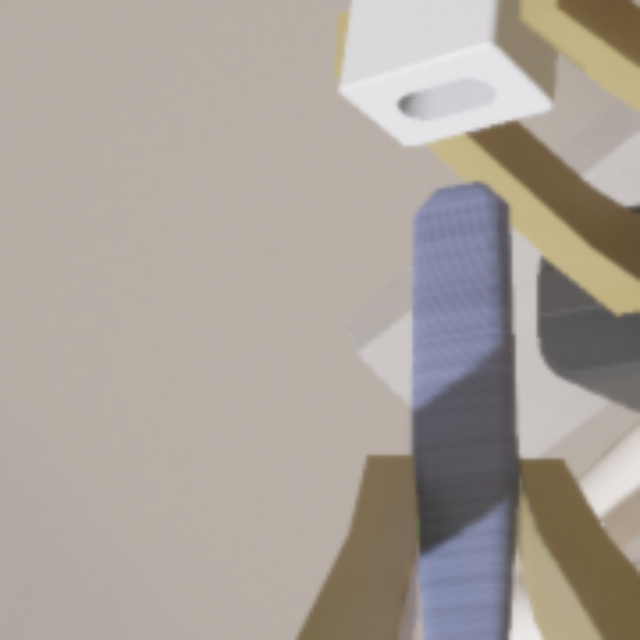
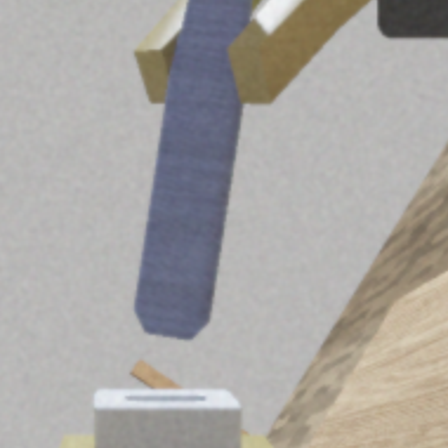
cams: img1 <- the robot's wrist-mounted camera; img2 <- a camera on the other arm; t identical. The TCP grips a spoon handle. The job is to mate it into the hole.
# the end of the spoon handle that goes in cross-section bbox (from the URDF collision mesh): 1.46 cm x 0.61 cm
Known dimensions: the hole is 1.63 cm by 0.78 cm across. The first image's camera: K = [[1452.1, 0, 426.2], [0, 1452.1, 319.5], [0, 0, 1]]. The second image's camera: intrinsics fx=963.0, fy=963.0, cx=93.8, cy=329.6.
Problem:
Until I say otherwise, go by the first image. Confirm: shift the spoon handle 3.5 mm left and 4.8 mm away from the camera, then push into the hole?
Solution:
Not yet. That move goes the wrong way. Tilt the spoon handle's rear end 5° left and 8° away from the camera, pivoting on its leading end. Turn it 16° counterclockwise, as seen from its rear end. Shift the spoon handle 3.5 mm left and 4.8 mm towards the camera. Then slide it straight in.
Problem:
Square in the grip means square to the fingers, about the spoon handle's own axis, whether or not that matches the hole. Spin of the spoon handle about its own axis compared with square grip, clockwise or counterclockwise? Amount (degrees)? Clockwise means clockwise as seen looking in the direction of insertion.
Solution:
21° counterclockwise
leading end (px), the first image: [460, 192]
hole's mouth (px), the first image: [446, 100]
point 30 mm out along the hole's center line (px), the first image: [427, 282]
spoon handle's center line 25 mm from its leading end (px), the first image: [462, 337]
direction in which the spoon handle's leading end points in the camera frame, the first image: [0.00, -0.86, 0.52]
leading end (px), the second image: [168, 337]
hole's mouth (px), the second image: [165, 398]
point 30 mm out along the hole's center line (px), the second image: [166, 242]
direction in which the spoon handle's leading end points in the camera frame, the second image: [-0.15, 0.99, 0.04]
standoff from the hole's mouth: 12.6 mm
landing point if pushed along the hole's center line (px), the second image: [167, 403]
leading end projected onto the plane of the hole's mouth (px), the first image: [467, 119]
